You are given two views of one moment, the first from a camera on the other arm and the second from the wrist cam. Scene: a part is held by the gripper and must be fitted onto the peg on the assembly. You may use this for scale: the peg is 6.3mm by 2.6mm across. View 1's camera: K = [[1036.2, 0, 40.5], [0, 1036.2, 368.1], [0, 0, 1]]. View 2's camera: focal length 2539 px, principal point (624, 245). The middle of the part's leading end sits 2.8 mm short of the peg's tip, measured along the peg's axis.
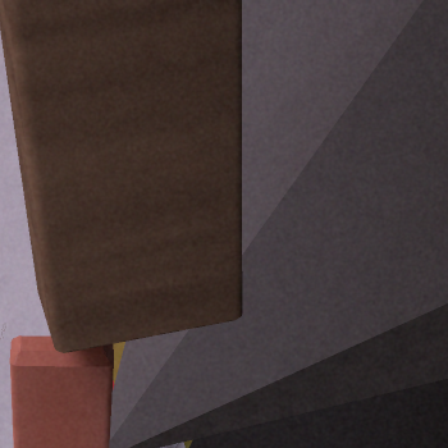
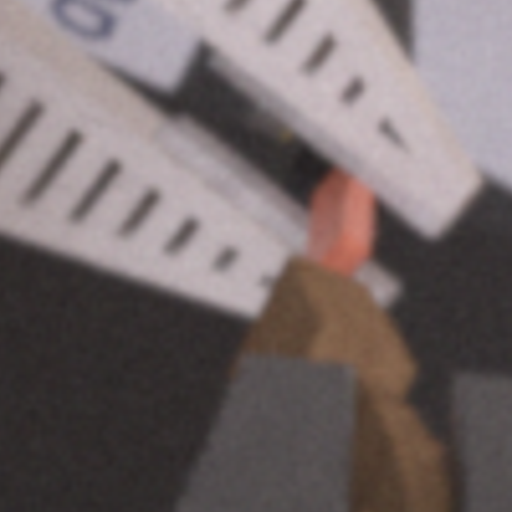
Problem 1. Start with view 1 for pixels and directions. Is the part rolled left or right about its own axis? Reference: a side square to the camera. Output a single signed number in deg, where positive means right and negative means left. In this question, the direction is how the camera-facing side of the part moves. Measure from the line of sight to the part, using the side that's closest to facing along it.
11
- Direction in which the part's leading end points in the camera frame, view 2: [-0.23, -0.23, 0.94]
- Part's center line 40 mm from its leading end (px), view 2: (373, 502)
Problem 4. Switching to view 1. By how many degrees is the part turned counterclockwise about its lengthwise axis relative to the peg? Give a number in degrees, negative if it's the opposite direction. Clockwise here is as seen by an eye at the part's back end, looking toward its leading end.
11
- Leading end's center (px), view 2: (300, 330)
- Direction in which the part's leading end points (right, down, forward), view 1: [0.12, 0.79, 0.60]
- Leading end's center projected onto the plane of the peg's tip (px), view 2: (302, 320)
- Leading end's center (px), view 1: (136, 305)
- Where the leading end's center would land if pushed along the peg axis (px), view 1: (134, 340)
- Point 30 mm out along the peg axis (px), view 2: (317, 396)
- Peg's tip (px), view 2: (332, 274)
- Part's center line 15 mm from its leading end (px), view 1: (117, 57)
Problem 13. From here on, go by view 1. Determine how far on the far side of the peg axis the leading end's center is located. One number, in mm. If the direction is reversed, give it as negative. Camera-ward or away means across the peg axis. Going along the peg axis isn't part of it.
0
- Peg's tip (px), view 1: (62, 343)
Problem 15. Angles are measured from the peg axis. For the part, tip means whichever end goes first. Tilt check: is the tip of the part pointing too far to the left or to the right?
right
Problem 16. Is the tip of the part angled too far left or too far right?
Too far right
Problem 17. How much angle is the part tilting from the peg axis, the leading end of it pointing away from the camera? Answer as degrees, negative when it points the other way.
-6
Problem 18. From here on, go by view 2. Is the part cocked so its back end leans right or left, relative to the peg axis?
Right
